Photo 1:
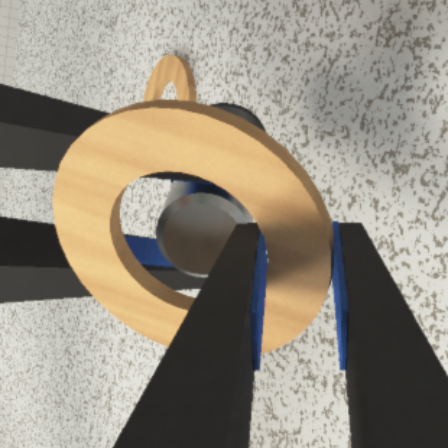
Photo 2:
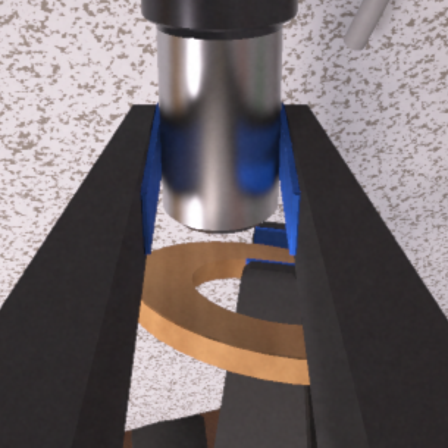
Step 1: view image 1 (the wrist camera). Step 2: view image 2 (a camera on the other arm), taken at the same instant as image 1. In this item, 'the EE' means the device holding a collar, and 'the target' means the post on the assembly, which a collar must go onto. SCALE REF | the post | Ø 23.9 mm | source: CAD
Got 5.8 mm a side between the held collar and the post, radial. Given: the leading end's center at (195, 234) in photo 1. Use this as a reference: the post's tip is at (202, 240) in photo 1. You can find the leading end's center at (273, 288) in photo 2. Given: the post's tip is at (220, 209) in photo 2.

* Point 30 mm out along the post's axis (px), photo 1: (186, 306)
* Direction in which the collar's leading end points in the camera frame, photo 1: [0.24, -0.51, 0.83]
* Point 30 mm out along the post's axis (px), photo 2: (221, 329)
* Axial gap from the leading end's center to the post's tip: 19 mm
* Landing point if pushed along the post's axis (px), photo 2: (274, 210)
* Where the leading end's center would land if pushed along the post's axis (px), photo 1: (205, 199)
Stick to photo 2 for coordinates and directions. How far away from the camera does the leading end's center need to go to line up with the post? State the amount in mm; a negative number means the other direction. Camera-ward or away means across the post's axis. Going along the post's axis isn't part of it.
0
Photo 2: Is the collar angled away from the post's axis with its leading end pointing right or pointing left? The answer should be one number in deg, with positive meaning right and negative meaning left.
8
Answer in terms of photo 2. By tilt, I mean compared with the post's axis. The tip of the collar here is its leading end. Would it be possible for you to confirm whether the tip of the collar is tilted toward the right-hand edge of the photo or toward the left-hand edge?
It is tilted toward the right-hand edge.
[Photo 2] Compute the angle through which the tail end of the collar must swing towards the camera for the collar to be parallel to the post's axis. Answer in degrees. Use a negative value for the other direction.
-15
